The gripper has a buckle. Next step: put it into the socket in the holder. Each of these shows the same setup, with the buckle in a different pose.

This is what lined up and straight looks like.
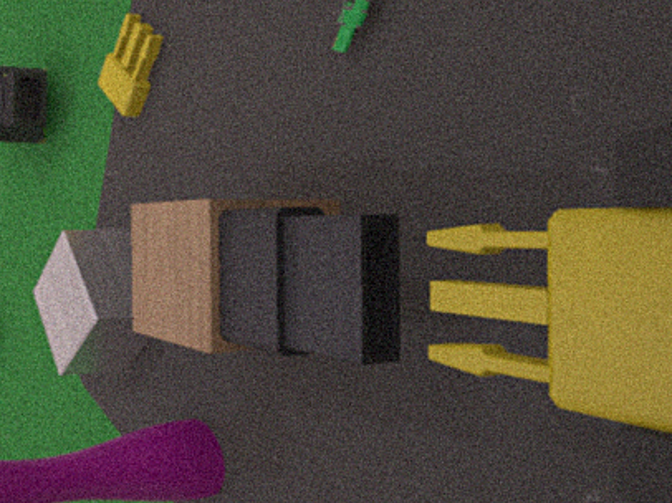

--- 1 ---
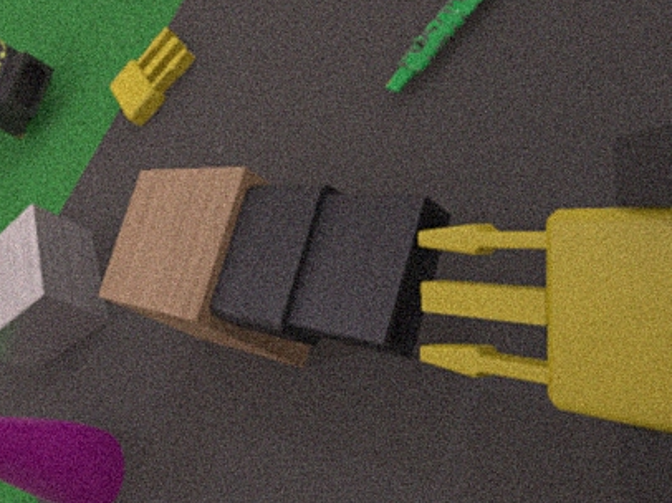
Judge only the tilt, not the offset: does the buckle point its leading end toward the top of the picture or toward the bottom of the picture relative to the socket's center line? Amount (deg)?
down, 3 degrees
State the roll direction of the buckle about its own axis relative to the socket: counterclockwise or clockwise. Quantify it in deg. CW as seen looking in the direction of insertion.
counterclockwise, 22 degrees
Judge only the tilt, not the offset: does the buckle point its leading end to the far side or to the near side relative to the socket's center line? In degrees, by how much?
far side, 4 degrees

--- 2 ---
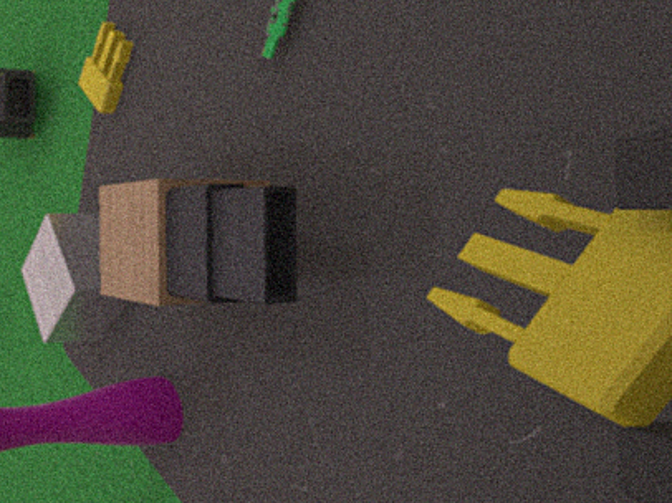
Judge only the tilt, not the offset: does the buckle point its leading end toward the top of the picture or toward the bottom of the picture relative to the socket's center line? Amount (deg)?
up, 16 degrees
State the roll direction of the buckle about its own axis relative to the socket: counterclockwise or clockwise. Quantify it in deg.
clockwise, 24 degrees
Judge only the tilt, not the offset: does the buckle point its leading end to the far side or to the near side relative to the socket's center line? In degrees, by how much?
far side, 13 degrees

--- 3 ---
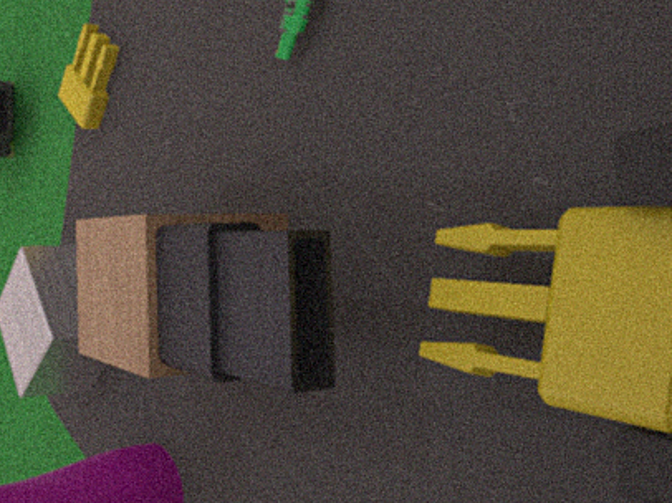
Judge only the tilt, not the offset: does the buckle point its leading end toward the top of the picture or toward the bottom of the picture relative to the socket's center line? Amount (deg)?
up, 1 degree
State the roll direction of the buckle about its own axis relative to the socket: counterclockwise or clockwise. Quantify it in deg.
clockwise, 12 degrees
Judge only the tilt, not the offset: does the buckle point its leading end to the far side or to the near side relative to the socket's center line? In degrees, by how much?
0 degrees

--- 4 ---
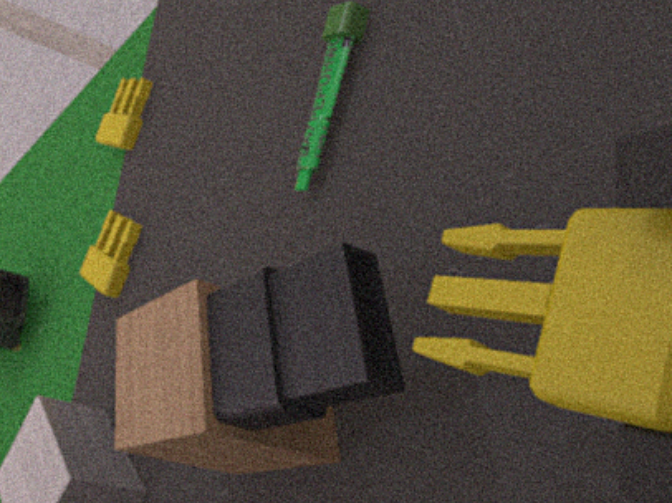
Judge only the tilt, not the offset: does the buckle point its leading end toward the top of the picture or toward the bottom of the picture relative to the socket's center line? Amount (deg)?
up, 22 degrees
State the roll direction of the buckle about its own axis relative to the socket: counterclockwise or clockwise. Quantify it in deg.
clockwise, 4 degrees
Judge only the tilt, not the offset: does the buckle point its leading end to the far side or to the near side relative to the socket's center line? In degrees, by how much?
far side, 11 degrees

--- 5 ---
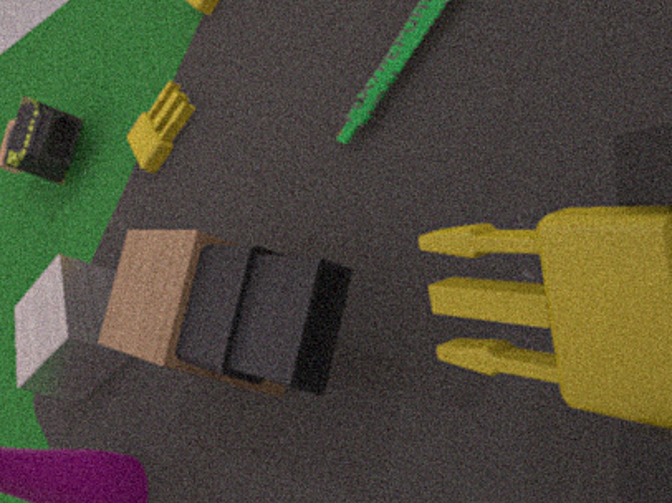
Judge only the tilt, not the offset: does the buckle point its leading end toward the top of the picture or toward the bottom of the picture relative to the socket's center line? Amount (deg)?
0 degrees
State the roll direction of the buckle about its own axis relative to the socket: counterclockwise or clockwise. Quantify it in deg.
counterclockwise, 30 degrees
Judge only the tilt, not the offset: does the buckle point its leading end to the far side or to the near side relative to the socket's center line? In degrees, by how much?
0 degrees
